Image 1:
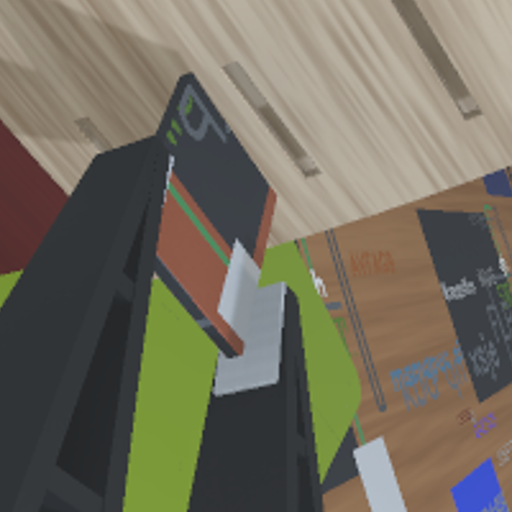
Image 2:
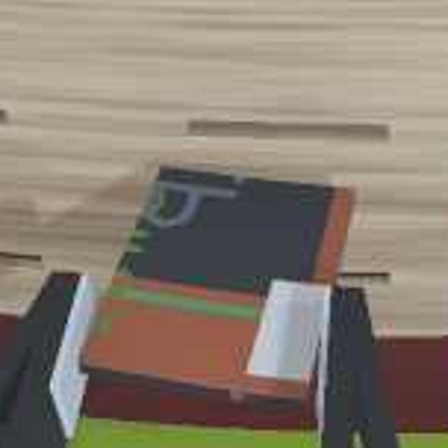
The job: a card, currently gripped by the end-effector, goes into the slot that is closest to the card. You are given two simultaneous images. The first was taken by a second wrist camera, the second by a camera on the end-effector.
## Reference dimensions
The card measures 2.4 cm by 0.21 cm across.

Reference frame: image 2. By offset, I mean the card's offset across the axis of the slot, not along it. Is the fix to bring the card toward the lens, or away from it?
Toward the lens, 5.0 mm.

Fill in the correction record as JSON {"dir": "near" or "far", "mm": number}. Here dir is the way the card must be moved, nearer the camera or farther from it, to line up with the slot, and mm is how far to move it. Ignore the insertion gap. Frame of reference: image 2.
{"dir": "near", "mm": 5.0}

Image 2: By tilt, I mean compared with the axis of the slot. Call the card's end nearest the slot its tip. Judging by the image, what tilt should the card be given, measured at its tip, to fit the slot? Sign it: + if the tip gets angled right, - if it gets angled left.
-7°

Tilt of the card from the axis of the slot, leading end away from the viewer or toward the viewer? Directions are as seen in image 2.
Toward
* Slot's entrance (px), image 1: (272, 123)
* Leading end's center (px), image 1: (230, 137)
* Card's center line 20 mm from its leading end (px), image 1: (201, 229)
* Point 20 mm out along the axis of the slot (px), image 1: (261, 223)
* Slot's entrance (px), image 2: (287, 132)
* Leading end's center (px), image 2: (257, 183)
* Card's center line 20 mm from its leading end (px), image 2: (216, 303)
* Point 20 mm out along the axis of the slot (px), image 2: (273, 248)
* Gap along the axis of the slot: 4.5 mm
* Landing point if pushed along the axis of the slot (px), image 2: (260, 159)
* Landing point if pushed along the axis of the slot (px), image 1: (233, 116)
